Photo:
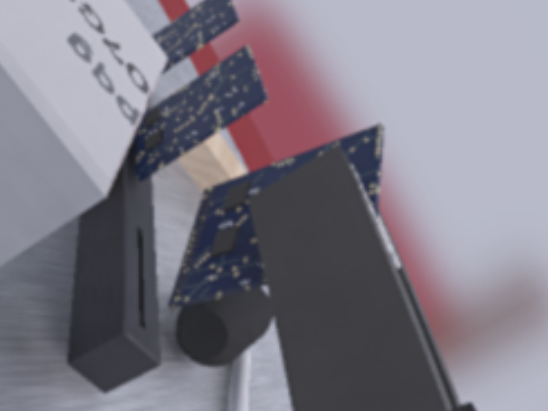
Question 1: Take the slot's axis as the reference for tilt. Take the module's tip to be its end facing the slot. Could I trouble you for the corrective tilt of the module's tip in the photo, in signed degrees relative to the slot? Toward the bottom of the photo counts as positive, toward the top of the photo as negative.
+10°
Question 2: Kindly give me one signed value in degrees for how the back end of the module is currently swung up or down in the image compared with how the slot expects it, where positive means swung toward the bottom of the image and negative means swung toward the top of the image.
+10°
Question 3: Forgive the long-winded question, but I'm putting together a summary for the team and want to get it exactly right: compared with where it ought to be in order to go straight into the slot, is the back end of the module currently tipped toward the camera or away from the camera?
Toward
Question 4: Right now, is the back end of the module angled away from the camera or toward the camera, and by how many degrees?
Toward the camera, 19 degrees
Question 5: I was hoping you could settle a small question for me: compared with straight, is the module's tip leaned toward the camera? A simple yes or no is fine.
No
